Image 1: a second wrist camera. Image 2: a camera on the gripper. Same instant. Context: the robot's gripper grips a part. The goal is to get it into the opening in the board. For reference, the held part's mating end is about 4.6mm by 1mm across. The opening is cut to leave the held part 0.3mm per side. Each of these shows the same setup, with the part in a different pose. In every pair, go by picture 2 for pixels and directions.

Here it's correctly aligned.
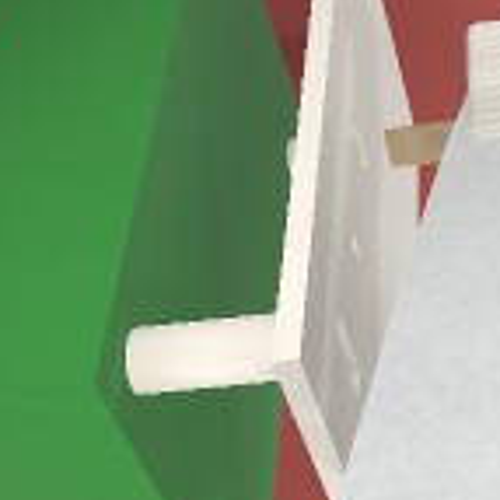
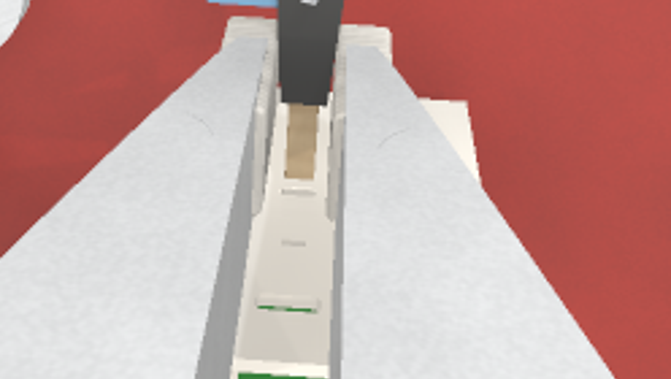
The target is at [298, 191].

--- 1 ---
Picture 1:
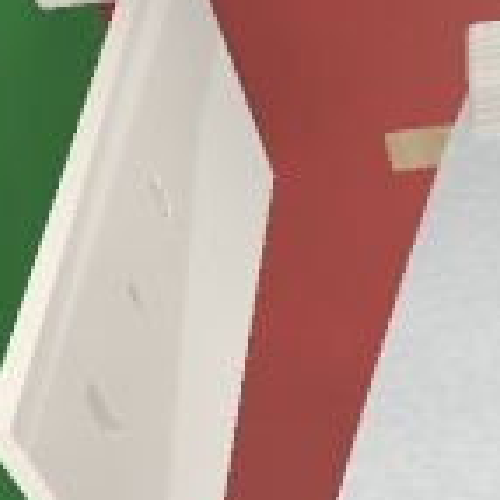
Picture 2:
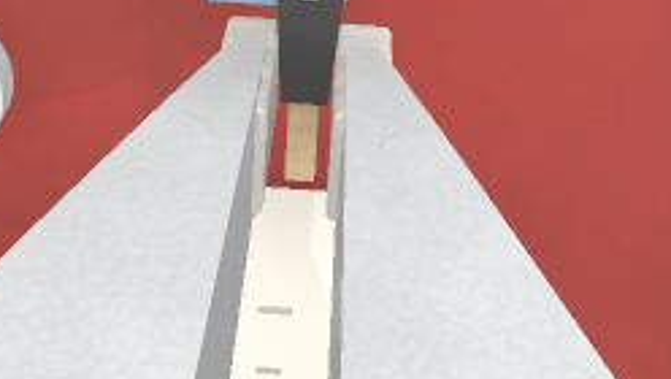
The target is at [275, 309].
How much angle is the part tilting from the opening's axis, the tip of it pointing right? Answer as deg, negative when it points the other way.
0
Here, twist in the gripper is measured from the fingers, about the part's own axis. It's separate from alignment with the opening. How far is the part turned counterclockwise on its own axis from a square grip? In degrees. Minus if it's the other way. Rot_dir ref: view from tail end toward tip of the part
0
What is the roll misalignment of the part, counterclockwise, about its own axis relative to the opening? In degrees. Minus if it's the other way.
0
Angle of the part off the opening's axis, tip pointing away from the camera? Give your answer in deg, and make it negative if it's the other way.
-3
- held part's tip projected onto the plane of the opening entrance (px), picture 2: [292, 286]

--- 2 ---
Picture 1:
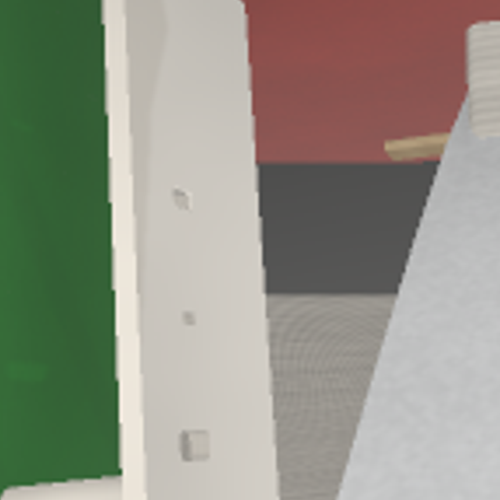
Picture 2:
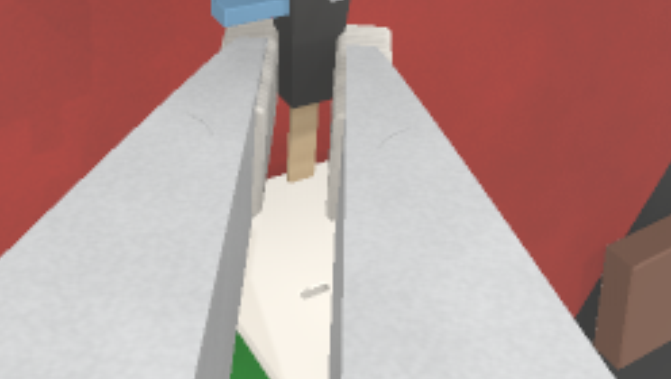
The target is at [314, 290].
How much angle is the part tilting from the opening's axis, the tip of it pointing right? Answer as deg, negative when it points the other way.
0
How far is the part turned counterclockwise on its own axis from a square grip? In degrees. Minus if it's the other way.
+31
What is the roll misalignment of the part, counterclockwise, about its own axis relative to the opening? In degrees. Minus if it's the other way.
-2
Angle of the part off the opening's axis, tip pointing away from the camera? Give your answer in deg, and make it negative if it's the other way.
0
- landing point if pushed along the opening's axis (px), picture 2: [293, 292]

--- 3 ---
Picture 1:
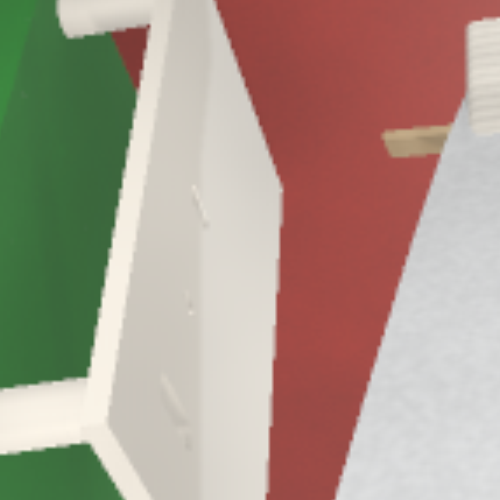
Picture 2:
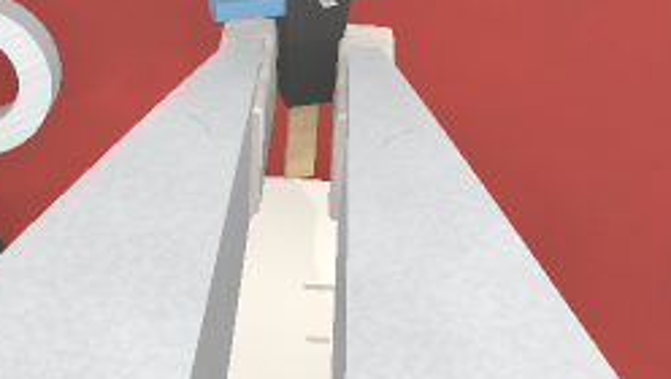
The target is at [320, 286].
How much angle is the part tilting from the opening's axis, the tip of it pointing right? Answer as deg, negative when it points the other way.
0
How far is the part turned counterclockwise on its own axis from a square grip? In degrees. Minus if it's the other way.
+21
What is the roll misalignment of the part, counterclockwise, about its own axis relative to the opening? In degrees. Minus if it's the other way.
+21
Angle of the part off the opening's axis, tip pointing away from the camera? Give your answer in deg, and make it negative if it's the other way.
+4
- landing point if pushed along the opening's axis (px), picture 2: [291, 284]
